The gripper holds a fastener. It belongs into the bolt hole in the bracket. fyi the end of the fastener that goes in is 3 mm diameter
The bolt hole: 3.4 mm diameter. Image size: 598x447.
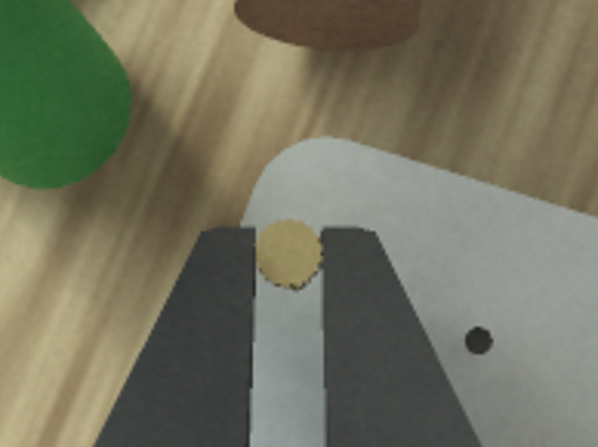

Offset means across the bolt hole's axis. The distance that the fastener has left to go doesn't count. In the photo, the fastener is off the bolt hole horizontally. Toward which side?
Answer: The left side

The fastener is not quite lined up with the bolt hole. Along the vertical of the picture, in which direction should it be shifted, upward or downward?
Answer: Downward

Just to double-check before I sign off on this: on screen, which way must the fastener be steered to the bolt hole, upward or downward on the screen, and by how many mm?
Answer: Downward, 6 mm

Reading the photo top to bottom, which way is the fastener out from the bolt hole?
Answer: Toward the top

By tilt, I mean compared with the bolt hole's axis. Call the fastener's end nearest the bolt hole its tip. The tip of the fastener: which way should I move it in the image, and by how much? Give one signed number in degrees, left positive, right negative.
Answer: -7°

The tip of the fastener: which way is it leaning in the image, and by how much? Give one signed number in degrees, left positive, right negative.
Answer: 7°
